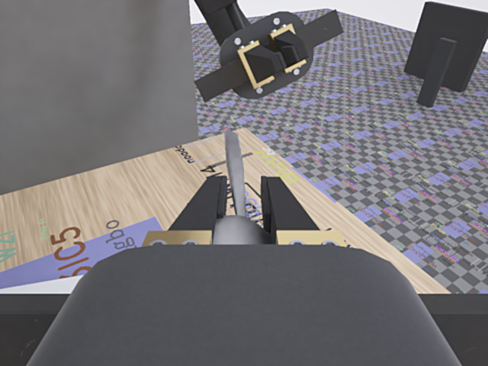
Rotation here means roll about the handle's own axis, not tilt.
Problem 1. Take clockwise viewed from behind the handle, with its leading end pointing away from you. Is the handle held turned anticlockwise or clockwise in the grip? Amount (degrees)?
19.5° clockwise

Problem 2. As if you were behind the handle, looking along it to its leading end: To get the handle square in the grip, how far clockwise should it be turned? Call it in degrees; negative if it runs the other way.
-19.5
